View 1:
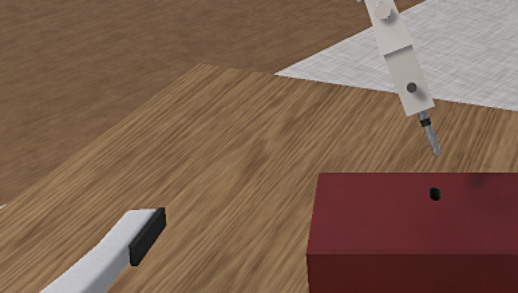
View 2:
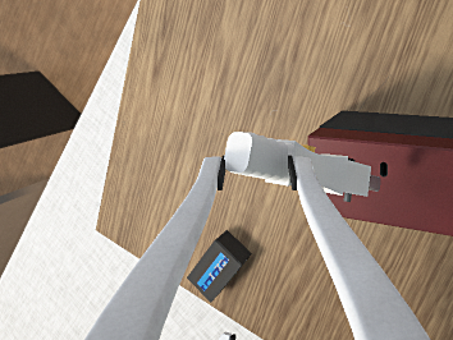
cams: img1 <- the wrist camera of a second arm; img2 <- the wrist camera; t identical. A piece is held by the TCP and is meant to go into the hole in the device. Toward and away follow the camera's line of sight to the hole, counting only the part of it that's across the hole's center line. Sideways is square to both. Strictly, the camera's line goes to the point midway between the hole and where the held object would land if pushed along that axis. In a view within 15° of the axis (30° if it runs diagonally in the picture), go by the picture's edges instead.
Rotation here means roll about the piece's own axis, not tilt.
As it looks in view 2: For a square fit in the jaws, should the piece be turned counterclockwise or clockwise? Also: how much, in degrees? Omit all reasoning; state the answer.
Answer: 14.2° counterclockwise
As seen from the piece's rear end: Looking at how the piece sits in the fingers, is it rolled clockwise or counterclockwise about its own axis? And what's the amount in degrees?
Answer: 14.2° clockwise
